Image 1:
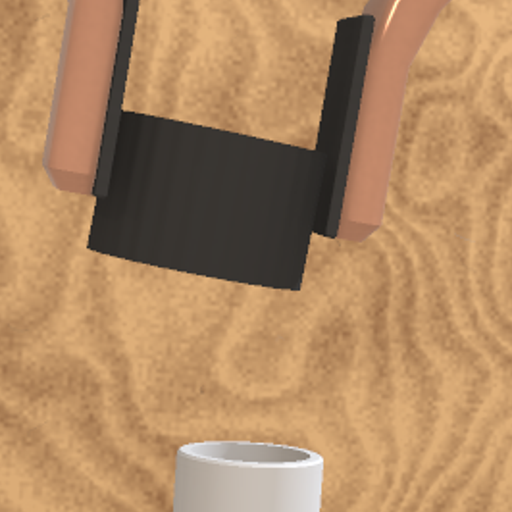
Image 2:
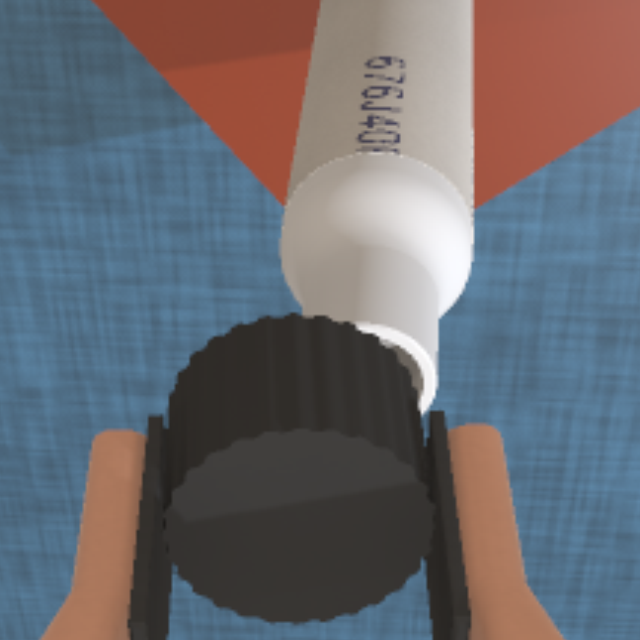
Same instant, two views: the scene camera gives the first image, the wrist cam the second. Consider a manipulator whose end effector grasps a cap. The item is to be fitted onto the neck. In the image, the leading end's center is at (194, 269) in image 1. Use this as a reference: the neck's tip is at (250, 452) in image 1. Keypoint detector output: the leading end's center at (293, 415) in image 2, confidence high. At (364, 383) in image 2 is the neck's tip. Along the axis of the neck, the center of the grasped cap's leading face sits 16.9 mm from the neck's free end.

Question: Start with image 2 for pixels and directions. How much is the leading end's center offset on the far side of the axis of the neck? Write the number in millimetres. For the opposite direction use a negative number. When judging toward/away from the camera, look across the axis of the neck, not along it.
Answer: -9.5
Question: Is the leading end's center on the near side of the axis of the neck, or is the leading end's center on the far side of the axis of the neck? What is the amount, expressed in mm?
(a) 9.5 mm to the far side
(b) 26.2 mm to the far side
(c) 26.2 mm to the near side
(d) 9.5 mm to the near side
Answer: d
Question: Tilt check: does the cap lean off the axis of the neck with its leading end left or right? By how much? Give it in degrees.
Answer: left, 7°
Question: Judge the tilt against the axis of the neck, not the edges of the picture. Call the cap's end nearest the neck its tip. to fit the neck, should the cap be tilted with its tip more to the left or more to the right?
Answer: right
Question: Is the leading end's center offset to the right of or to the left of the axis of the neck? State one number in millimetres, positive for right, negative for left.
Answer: -6.2
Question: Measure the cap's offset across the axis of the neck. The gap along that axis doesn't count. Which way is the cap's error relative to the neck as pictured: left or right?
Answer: Left
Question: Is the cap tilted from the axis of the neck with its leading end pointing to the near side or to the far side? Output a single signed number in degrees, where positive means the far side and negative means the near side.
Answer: +1
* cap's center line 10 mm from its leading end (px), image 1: (213, 171)
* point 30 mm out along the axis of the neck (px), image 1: (272, 146)
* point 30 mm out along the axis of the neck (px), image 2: (345, 612)
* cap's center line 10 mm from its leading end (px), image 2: (297, 496)
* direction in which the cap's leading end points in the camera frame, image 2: [-0.04, -0.67, 0.74]
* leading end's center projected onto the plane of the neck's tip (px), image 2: (309, 297)
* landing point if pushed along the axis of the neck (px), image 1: (183, 434)
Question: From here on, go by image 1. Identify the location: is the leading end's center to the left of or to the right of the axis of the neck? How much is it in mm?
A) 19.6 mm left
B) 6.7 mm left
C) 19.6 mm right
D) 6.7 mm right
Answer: B
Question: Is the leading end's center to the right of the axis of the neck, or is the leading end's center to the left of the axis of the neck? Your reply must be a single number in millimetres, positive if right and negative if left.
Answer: -6.7
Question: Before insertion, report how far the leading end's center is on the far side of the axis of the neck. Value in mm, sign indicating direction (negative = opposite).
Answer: +9.1
